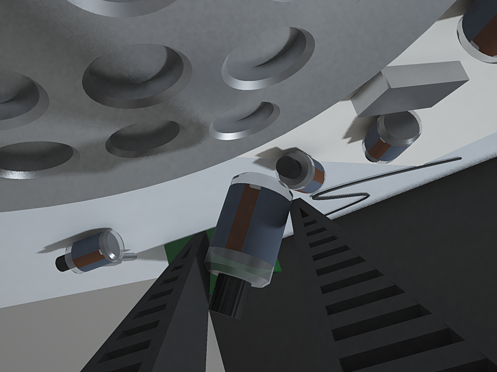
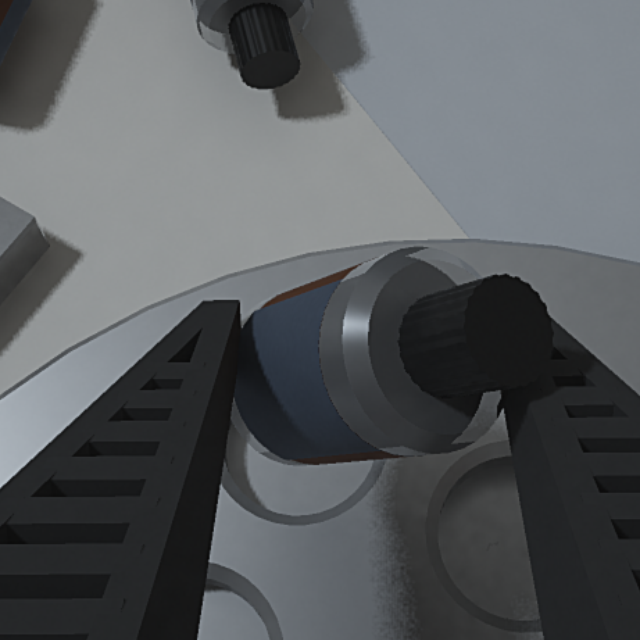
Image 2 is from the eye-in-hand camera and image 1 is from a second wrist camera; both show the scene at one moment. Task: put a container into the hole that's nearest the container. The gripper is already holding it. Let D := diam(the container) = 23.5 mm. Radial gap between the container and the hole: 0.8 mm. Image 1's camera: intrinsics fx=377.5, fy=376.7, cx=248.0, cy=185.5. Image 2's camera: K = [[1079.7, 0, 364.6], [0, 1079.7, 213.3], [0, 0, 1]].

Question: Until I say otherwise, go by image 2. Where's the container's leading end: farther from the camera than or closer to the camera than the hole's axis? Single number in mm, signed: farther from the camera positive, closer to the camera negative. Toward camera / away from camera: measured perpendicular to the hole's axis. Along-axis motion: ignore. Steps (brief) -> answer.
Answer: Image 2: leading end at (292, 379), hole at (299, 433)
Image 1: leading end at (263, 184), hole at (244, 122)
Let g be the gap along the axis, d the offset away from image 2's camera, and s the offset to the right in image 2
s ≈ 0.3 mm
In image 2 it looks 7.4 mm out along the axis: 0.32 g + 0.95 d = 7.4
In image 1 it looks 23.8 mm out along the axis: 0.91 g + 0.39 d + 0.11 s = 23.8
Solving: g = 26.6 mm, d = -1.2 mm
Final answer: -1.2
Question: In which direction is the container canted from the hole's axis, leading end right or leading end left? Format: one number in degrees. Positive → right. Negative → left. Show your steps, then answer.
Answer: Leading end at (292, 379)
30 mm back along its center line: (412, 352)
If it were straight, that would be at (277, 285)
The difference has a component of 123.1 px right
At about 8.64 px/mm, that's 123.1 / 8.64 = 14.2 mm
Its rear end leans asin(14.2 / 30) = 28° that way, so its leading end points left
Final answer: -28
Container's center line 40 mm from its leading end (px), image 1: (231, 290)
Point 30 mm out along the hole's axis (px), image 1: (268, 193)
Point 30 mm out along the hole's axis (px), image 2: (287, 364)
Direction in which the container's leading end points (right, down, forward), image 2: [-0.52, 0.23, 0.82]
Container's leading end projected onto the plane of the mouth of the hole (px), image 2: (302, 439)
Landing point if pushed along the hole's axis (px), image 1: (243, 121)
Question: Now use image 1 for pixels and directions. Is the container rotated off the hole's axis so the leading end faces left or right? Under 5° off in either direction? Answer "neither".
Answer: Right
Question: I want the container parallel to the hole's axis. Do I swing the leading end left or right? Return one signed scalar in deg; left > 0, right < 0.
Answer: 33
